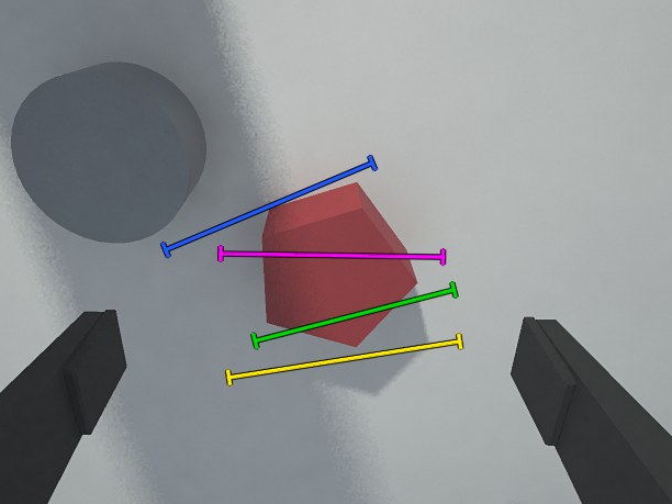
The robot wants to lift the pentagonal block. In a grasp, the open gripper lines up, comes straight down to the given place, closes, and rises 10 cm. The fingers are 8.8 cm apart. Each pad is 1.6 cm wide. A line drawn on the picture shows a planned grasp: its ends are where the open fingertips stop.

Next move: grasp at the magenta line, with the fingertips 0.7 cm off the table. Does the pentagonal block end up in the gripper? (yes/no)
yes
